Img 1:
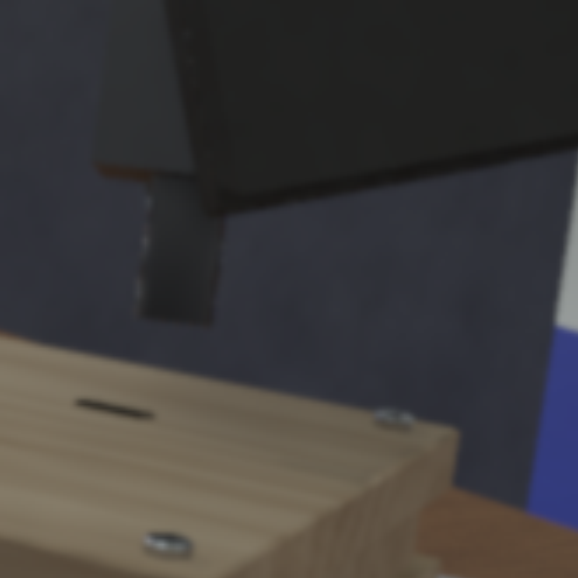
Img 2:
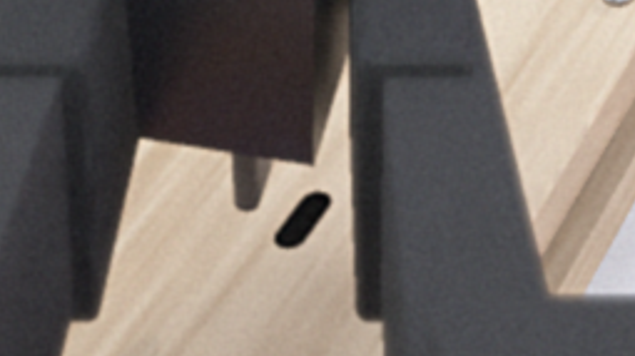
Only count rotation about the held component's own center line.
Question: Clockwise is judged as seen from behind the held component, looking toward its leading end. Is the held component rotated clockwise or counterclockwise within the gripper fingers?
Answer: clockwise
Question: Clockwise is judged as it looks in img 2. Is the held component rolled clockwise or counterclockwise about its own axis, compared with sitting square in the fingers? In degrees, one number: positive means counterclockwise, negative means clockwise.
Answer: -12
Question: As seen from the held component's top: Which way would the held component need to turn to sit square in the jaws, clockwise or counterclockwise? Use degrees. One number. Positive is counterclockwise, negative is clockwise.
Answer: 12
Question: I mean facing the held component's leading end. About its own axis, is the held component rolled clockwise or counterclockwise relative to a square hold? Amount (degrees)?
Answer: counterclockwise, 12 degrees
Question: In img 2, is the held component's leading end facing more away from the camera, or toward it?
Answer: away
